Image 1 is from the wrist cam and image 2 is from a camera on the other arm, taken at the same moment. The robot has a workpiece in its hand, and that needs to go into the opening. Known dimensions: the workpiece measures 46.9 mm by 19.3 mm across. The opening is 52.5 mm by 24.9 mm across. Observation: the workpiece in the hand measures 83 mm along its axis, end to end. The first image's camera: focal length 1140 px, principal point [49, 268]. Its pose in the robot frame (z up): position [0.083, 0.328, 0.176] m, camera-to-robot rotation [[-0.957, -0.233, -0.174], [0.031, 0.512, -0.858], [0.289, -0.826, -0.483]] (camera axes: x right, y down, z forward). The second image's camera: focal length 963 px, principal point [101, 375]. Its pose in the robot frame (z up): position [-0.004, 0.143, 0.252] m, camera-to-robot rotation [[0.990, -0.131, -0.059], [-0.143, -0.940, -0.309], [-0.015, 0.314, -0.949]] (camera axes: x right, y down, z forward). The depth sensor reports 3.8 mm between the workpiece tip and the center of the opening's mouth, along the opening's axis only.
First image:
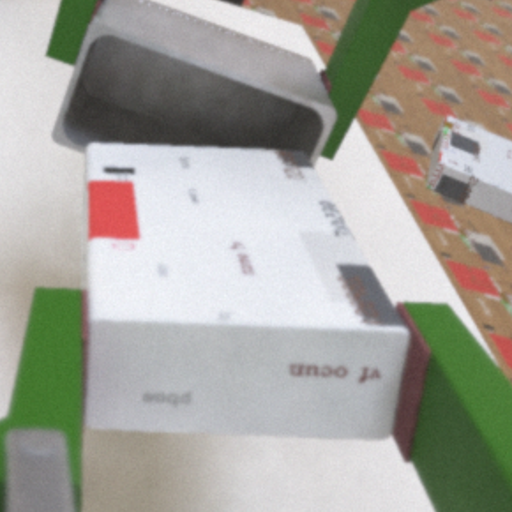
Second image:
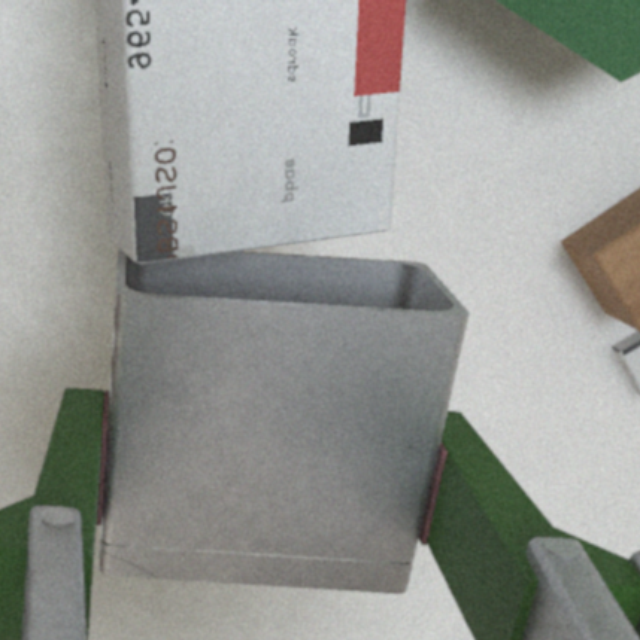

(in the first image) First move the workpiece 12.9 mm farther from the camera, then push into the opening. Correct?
Not yet. That move goes the wrong way. Tilt the workpiece's back end 6° left and 2° closer to the camera, pivoting on its tip. Turn it 17° clockwise, as seen from its back end. Shift the workpiece 12.9 mm closer to the camera. Then guide it straight in.

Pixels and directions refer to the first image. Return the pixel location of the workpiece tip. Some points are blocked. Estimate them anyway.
[192, 189]

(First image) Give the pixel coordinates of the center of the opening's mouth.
[191, 126]

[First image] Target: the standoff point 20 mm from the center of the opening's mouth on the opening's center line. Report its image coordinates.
[190, 151]

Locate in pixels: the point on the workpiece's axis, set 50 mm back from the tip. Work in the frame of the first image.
[218, 287]

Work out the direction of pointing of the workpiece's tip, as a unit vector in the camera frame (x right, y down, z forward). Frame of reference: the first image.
[0.02, -0.40, 0.91]

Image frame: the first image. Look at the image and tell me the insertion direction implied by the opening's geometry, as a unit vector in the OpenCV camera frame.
[0.13, -0.37, 0.92]

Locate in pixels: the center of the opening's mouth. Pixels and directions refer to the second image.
[281, 277]

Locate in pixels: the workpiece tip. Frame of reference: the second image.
[246, 233]

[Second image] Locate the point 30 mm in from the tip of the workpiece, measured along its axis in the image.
[247, 57]

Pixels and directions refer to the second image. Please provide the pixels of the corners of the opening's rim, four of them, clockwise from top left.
[126, 246], [418, 263], [461, 312], [124, 292]

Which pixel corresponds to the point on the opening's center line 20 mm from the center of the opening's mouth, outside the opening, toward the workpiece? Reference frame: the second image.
[297, 157]

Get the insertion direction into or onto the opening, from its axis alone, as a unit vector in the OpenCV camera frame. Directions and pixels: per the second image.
[-0.05, 0.91, 0.41]

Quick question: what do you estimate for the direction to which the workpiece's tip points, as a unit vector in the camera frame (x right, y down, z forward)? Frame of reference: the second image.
[0.06, 0.91, 0.41]

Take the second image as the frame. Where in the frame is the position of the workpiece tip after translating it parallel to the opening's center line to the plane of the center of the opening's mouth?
[244, 254]

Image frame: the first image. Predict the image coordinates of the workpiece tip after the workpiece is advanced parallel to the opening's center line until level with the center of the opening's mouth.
[193, 184]

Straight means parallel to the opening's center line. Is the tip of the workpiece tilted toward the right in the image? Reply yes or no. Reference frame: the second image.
yes

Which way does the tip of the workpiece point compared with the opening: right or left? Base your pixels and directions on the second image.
Right
